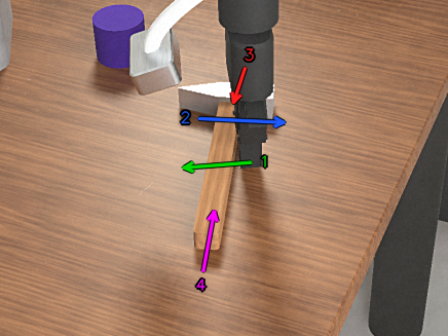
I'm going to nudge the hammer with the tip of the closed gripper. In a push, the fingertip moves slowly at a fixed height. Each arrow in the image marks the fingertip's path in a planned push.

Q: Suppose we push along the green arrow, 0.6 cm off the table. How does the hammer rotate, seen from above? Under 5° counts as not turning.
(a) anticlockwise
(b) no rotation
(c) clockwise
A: c
